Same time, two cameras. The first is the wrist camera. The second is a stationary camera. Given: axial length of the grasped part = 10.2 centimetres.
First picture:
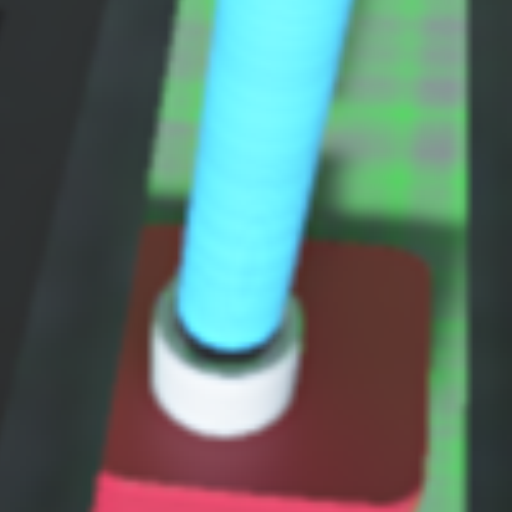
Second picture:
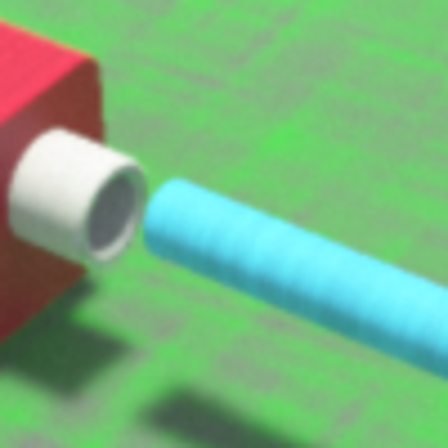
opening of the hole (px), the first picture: (228, 319)
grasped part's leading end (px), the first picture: (231, 302)
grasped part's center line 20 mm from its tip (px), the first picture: (251, 188)
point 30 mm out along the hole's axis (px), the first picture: (245, 139)
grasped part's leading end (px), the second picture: (167, 218)
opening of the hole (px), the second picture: (114, 215)
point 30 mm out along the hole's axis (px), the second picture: (317, 300)
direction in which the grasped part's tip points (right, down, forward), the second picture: [-0.68, -0.26, 0.68]
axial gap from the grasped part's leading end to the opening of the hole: 8.3 mm
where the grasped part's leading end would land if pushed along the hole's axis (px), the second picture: (113, 195)
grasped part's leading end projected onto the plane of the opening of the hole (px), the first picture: (226, 346)
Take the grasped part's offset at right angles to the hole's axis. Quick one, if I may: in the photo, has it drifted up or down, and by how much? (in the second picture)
Up, 2.2 mm
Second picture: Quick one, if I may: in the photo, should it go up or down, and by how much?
Down, 2.2 mm
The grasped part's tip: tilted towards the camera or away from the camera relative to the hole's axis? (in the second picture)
away
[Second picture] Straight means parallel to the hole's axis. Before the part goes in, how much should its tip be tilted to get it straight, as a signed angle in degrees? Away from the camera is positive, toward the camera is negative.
-3°
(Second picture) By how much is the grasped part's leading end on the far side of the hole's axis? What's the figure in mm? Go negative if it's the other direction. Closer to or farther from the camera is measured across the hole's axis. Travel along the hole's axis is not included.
-2.2
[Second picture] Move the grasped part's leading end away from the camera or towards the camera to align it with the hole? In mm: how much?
2.2 mm away
